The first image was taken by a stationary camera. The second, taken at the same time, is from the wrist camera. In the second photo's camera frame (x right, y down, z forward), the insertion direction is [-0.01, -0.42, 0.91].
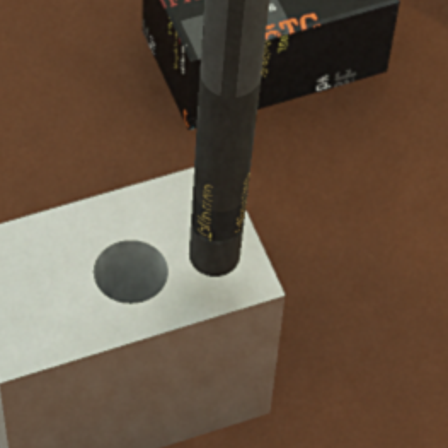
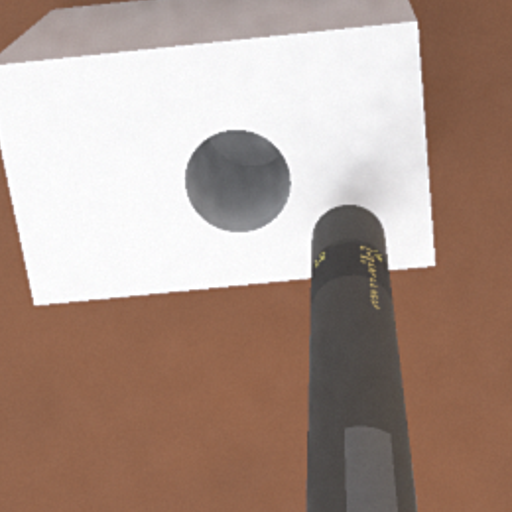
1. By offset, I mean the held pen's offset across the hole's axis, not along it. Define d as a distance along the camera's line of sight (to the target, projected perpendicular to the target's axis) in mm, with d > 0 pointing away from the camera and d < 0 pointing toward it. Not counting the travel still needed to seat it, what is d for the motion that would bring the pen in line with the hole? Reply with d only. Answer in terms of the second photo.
-3.9
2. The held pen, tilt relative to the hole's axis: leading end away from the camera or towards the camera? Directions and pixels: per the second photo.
towards
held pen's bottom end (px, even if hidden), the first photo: (214, 257)
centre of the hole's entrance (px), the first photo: (130, 271)
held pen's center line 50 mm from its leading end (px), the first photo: (229, 89)
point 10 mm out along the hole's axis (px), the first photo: (130, 240)
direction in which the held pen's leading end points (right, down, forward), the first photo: [0.00, 0.48, 0.88]
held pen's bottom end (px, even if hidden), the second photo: (348, 236)
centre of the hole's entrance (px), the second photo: (237, 182)
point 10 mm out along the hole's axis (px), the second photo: (233, 205)
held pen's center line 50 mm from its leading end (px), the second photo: (358, 446)
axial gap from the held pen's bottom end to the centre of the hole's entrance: 7.0 mm
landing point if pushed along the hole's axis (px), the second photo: (347, 219)
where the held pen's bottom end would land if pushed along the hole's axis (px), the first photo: (213, 278)
